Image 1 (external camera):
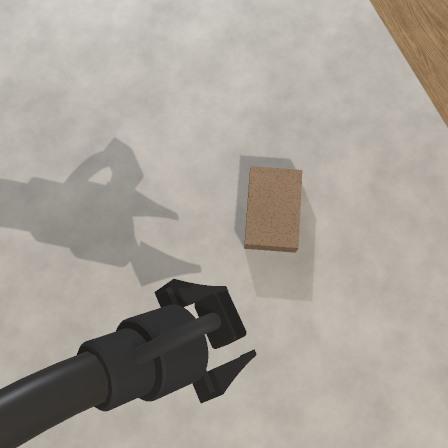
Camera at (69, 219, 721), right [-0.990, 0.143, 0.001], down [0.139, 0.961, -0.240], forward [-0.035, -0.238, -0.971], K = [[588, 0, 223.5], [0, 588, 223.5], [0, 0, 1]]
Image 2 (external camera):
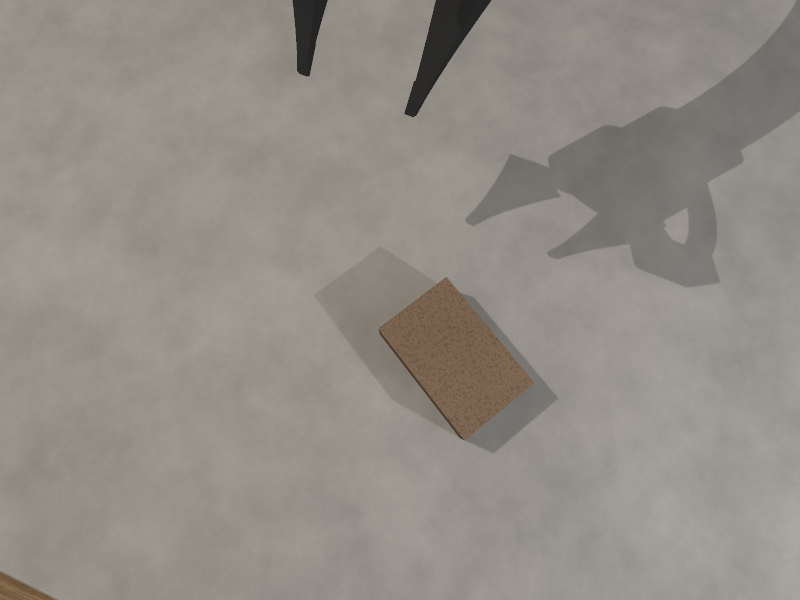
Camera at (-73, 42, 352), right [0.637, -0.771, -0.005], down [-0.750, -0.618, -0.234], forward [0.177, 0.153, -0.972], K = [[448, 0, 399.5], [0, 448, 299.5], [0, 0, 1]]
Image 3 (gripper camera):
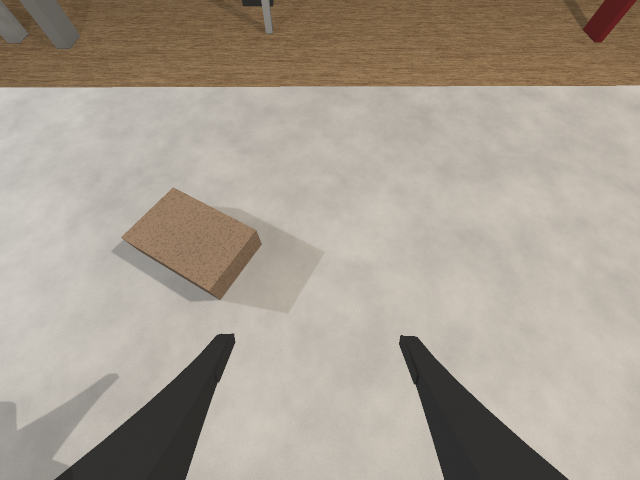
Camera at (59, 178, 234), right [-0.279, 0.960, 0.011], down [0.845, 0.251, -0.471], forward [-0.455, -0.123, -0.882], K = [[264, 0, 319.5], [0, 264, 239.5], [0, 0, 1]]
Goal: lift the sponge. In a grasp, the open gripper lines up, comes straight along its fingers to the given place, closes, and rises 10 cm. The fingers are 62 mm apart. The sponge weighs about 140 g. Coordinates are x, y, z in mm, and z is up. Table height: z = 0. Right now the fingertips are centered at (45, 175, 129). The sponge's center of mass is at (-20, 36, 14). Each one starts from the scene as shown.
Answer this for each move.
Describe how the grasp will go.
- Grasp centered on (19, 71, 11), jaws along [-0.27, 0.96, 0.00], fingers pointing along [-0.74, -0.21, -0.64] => A finger catches its edge, and pushes it aside.
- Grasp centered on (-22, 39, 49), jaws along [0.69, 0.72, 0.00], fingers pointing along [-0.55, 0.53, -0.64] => The fingers miss it, and close on air.
